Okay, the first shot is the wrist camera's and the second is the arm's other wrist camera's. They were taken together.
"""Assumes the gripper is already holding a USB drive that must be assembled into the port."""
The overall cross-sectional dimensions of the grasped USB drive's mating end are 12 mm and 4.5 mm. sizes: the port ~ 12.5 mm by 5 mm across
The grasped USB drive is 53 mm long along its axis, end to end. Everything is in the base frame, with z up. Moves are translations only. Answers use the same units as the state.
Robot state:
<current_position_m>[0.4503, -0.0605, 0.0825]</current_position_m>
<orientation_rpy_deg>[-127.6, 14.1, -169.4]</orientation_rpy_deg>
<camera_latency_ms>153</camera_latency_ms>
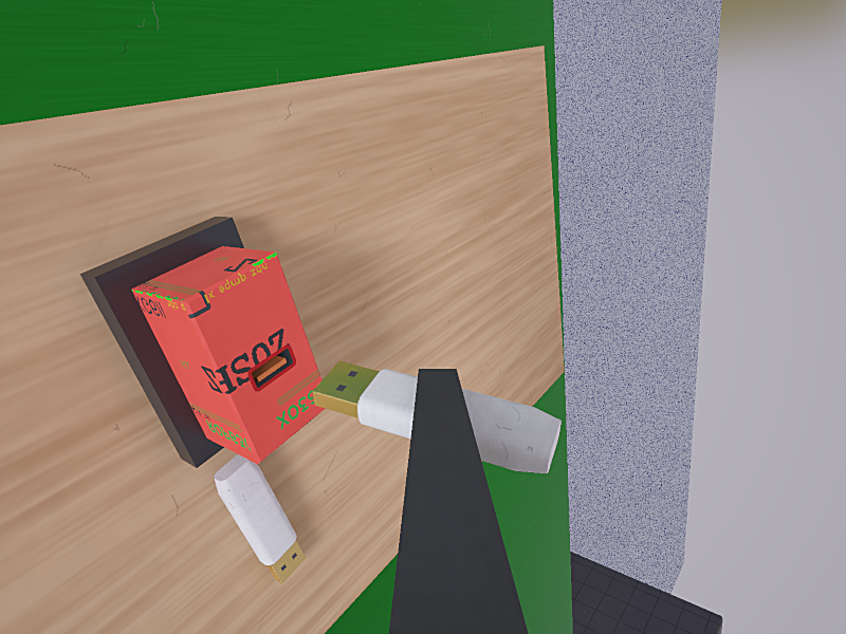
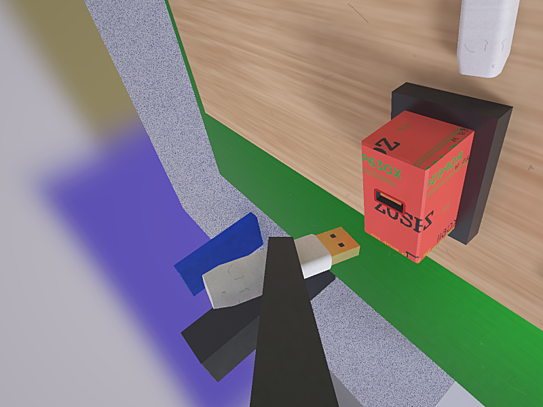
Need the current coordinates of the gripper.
[0.4503, -0.0605, 0.0825]
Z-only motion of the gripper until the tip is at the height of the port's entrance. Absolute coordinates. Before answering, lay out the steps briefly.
Now at [0.4503, -0.0605, 0.0825]
Move by [0.0000, 0.0000, -0.0232]
x: 0.4503 + 0.0000 = 0.4503
y: -0.0605 + 0.0000 = -0.0605
z: 0.0825 - 0.0232 = 0.0593
Answer: [0.4503, -0.0605, 0.0593]
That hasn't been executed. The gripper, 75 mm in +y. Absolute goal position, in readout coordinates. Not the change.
[0.4503, 0.0145, 0.0825]
